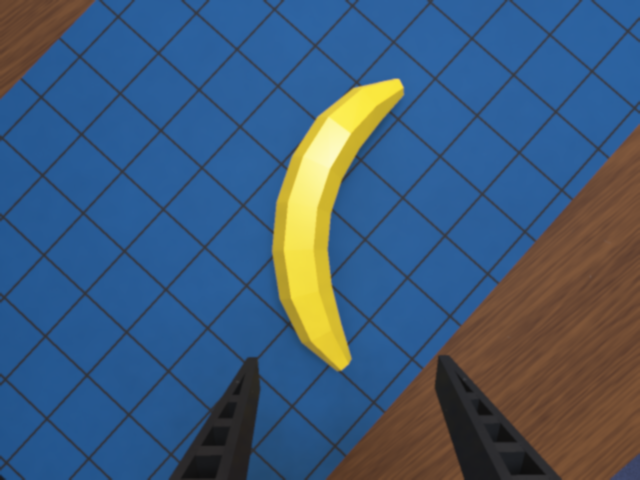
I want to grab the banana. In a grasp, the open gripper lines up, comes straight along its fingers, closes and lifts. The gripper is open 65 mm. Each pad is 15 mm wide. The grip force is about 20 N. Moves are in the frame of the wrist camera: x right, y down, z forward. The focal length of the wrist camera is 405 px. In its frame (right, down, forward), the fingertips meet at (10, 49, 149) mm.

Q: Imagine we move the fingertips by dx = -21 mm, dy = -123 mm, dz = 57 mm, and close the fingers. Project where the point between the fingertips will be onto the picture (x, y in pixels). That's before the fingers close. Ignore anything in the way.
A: (298, 93)

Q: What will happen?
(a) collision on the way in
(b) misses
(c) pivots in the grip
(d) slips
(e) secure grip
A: b

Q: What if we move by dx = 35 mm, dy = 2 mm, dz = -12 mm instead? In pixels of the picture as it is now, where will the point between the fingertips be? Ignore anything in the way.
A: (455, 389)

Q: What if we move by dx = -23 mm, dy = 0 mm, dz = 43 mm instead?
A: (293, 342)

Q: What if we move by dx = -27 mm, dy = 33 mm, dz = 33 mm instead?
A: (283, 420)
